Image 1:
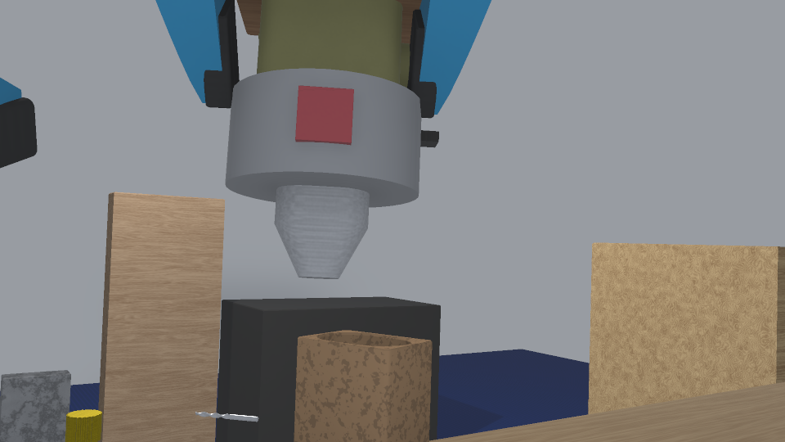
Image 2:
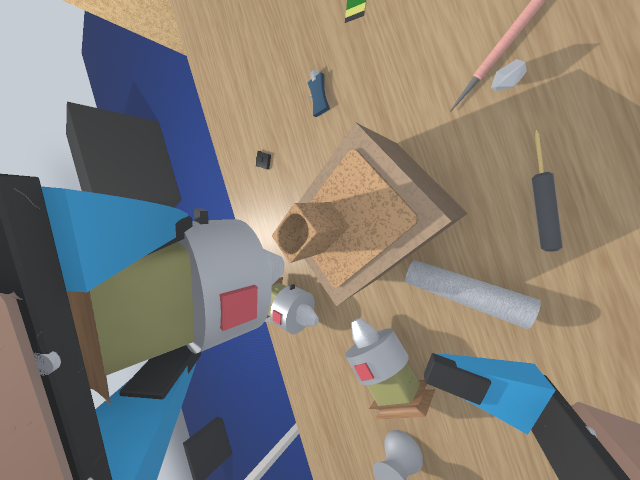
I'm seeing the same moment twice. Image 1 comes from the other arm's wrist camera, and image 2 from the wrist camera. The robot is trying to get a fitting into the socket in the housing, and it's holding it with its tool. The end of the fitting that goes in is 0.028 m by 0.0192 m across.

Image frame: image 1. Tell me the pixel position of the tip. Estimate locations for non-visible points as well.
(318, 277)

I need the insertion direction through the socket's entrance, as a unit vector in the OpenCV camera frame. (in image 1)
[-0.03, 1.00, -0.03]

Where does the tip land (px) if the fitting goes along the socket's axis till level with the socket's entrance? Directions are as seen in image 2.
(301, 259)

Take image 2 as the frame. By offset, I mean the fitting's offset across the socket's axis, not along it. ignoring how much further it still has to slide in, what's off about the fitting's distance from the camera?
it's too close

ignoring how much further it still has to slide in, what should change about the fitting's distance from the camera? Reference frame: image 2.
make it farther

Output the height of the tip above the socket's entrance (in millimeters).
19.1

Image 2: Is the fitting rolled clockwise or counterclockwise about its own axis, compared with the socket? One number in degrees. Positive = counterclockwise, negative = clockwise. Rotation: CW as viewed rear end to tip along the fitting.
38.2

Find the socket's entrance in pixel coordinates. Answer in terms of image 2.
(291, 234)

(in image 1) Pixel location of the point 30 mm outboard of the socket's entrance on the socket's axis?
(368, 242)

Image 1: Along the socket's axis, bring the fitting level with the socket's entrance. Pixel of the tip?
(316, 342)

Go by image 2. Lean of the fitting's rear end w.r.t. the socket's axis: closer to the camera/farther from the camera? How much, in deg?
5.4° farther

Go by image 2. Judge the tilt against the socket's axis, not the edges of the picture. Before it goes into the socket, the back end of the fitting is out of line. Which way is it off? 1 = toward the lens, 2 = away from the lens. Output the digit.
2

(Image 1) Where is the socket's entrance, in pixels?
(365, 338)

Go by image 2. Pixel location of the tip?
(280, 265)

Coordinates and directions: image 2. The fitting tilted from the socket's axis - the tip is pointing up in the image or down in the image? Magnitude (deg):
3.4° down

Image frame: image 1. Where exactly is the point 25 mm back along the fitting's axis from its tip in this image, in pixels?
(323, 195)

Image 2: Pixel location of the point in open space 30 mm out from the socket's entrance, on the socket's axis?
(255, 240)

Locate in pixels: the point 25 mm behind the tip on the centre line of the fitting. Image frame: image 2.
(241, 274)

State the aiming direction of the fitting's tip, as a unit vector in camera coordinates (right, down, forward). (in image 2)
[0.71, -0.12, 0.69]

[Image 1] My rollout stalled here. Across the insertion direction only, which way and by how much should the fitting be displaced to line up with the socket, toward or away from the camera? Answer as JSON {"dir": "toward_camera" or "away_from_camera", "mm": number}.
{"dir": "away_from_camera", "mm": 9.9}

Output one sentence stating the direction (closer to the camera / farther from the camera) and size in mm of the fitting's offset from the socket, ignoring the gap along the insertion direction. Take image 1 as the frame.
The fitting is 9.9 mm closer to the camera.
